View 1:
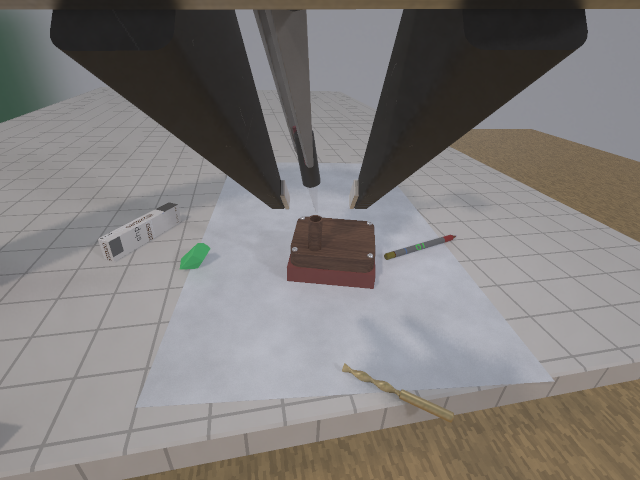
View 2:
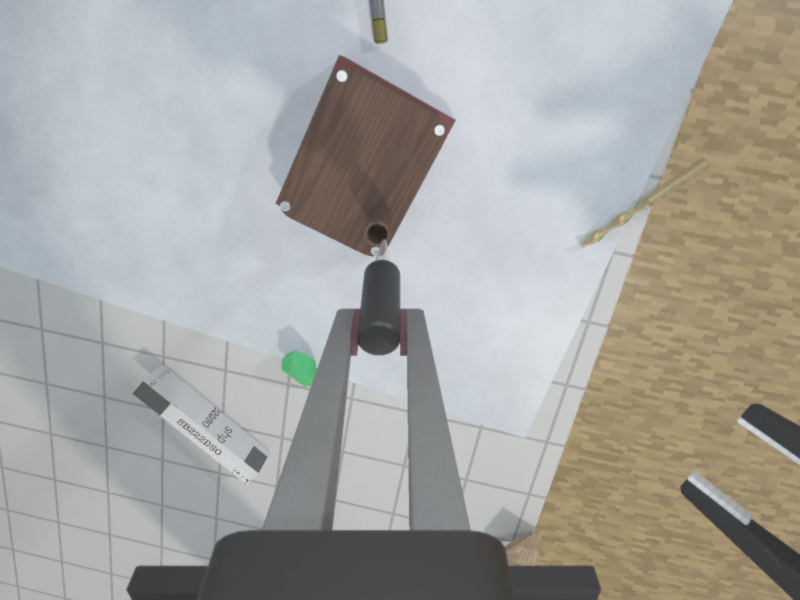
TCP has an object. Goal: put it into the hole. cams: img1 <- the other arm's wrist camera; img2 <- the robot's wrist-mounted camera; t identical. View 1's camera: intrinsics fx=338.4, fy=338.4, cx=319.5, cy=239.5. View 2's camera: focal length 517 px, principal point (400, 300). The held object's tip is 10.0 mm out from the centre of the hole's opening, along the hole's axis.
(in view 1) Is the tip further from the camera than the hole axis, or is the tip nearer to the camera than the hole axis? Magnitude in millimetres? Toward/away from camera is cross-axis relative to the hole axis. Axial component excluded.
Nearer, 4 mm

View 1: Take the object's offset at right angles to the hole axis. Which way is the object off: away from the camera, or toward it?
toward

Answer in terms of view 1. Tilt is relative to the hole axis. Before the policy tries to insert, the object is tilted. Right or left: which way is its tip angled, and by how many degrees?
Right, 9 degrees

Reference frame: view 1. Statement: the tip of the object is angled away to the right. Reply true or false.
true

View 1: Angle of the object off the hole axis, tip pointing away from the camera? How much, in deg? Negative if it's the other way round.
+4

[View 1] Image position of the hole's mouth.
(315, 218)

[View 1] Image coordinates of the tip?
(316, 212)

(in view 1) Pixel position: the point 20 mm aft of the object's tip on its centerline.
(313, 194)

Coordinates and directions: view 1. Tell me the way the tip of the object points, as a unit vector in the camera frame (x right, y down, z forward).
[0.13, 0.74, 0.66]

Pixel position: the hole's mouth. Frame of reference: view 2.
(377, 234)

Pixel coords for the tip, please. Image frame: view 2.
(384, 241)

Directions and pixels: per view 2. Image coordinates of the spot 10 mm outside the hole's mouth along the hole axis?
(376, 240)

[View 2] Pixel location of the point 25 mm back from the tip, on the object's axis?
(382, 267)

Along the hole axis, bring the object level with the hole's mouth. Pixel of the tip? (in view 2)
(384, 235)

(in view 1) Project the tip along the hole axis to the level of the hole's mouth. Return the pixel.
(316, 221)
